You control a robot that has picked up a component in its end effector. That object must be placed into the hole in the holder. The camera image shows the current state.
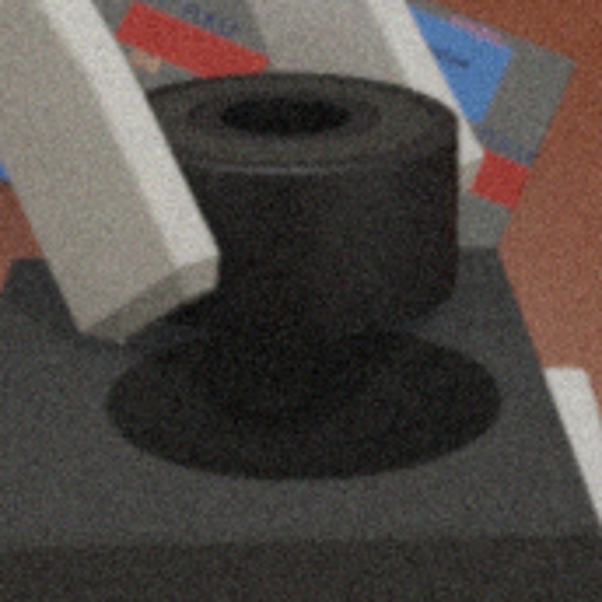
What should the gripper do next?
Shift the component 1 mm to the right and 20 mm toward the viewer. Then slide it straight in.
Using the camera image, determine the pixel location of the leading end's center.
(283, 272)
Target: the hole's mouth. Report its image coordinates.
(303, 395)
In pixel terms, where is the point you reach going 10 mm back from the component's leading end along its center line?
(284, 156)
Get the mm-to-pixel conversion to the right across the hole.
13.7
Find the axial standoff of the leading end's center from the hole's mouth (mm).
2 mm
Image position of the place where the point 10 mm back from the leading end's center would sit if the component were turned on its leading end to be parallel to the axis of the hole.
(281, 155)
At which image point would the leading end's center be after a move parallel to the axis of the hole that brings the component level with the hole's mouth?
(284, 299)
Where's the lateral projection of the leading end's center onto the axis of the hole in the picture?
(302, 364)
